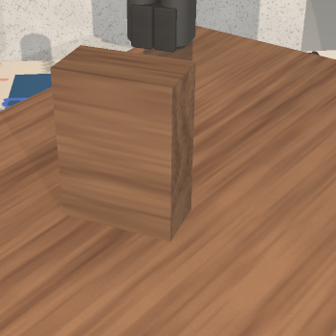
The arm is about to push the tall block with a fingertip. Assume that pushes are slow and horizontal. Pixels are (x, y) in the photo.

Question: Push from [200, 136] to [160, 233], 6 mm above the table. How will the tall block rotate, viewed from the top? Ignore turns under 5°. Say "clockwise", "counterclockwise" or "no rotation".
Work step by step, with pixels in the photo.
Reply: In the photo, it goes mostly down.
The center of mass is at [125, 142]. Projected to the push's height, it's at [126, 199].
The push's line passes right of the center of mass.
Pushing down, right of the center of mass, turns it clockwise.
Answer: clockwise
